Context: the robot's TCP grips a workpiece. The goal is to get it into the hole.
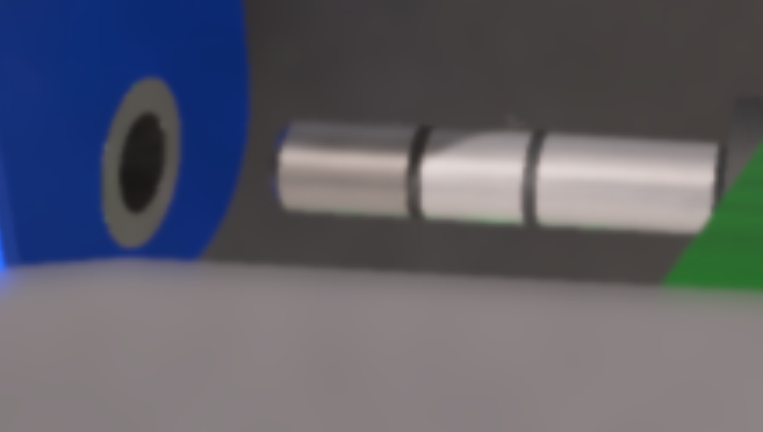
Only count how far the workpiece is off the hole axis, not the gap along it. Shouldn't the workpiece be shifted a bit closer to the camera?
Yes

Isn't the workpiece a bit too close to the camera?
No
